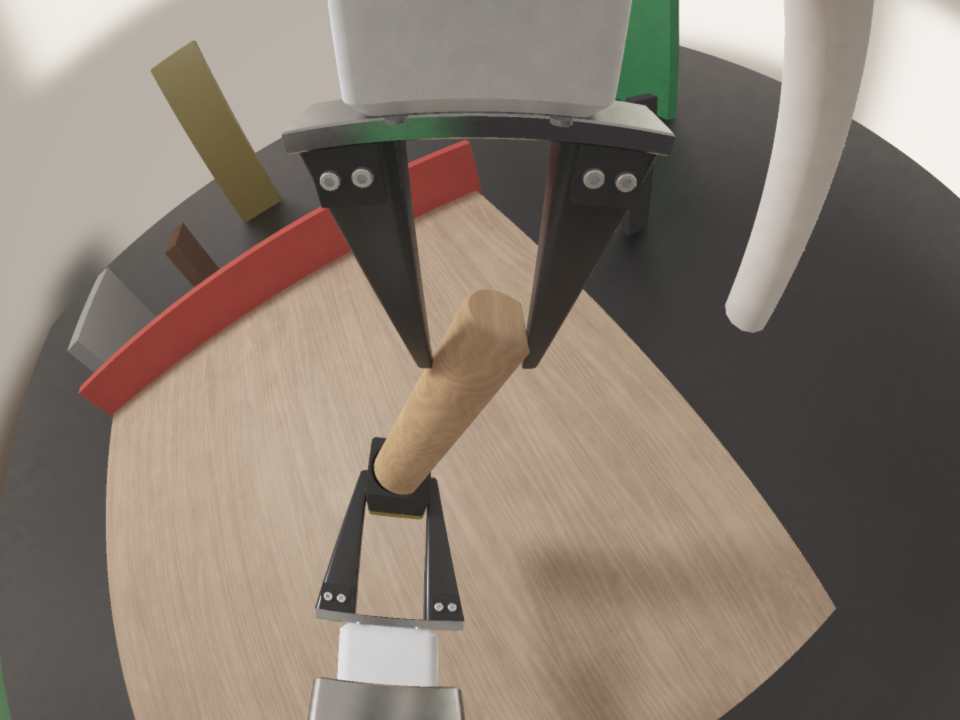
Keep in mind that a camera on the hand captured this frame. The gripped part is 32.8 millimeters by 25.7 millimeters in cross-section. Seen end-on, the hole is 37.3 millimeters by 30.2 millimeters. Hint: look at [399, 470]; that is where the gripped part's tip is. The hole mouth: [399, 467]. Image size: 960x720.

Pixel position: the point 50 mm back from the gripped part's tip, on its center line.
[426, 431]
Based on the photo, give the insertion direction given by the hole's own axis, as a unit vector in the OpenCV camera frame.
[-0.22, 0.61, 0.76]
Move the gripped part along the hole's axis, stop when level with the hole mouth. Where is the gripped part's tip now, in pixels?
[399, 476]
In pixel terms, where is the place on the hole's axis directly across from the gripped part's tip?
[400, 462]
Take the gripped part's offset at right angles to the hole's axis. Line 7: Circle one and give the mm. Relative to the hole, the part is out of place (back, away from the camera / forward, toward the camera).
Forward, toward the camera, 6.0 mm
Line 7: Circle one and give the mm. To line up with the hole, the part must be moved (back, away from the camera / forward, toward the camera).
Back, away from the camera, 6.0 mm
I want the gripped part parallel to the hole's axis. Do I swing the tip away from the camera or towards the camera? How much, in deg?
Away, 5 degrees
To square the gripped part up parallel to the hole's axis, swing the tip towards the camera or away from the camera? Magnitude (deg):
Away, 5 degrees
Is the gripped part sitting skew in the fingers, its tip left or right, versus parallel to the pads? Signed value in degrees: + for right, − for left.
-26
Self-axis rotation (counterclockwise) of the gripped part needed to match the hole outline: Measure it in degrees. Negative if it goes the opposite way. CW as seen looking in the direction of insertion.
0
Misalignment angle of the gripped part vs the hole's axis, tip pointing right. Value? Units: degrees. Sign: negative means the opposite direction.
-14
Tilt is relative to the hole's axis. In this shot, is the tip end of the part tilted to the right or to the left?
It's tilted to the left.
